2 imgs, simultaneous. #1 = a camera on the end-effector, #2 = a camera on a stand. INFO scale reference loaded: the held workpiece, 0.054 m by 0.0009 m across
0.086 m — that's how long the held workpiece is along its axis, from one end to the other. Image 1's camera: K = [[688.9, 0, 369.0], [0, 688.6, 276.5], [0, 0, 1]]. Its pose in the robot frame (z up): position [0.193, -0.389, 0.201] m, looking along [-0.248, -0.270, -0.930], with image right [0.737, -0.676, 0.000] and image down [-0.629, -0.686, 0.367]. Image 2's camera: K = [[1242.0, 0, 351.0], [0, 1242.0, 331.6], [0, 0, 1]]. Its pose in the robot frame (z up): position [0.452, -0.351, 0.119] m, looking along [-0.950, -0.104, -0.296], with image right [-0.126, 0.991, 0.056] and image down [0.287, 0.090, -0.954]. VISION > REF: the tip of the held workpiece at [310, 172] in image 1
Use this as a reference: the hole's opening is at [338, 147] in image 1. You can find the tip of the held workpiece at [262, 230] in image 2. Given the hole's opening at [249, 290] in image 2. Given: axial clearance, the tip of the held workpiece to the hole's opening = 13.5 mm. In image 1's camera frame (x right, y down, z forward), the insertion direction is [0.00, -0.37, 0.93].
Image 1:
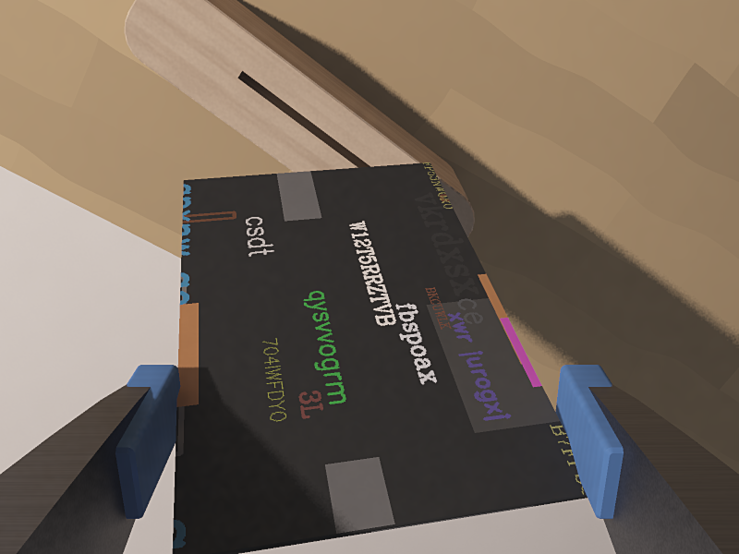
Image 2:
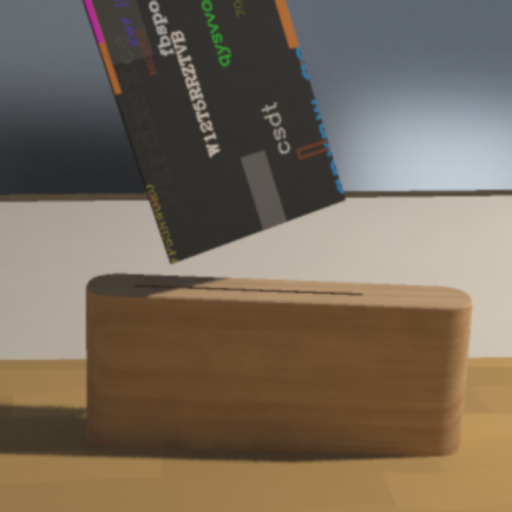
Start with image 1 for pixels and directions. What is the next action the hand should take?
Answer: Tilt the held workpiece's tail end 11° to the left and 18° toward the top of the picture, pivoting on its leading end. Twist it 37° clockwise, as seen from its tail end. Shift the held workpiece 0.0055 m to the right and 0.0029 m toward the top of the picture. Then slide it straight in.
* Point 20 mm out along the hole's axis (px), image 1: [334, 165]
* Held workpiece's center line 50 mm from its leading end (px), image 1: [347, 329]
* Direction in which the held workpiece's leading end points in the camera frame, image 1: [-0.19, -0.63, 0.75]
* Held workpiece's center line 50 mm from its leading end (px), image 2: [198, 28]
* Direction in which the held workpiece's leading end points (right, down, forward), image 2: [0.29, 0.94, 0.17]
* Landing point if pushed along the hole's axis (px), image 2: [260, 284]
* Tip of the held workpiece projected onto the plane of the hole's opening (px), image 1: [314, 159]

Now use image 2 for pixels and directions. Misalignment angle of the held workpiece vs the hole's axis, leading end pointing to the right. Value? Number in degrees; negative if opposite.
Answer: +20

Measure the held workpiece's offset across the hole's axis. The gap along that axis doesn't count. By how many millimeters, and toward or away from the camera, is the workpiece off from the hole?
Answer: 5.6 mm away from the camera.

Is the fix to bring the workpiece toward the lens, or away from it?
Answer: Toward the lens, 5.6 mm.
